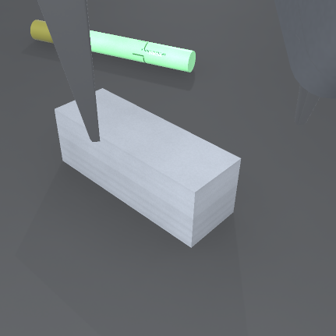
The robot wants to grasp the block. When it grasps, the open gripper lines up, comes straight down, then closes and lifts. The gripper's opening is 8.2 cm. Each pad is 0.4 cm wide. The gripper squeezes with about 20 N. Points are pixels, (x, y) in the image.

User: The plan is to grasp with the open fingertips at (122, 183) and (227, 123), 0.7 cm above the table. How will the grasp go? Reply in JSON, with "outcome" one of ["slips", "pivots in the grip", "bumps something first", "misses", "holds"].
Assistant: {"outcome": "bumps something first"}
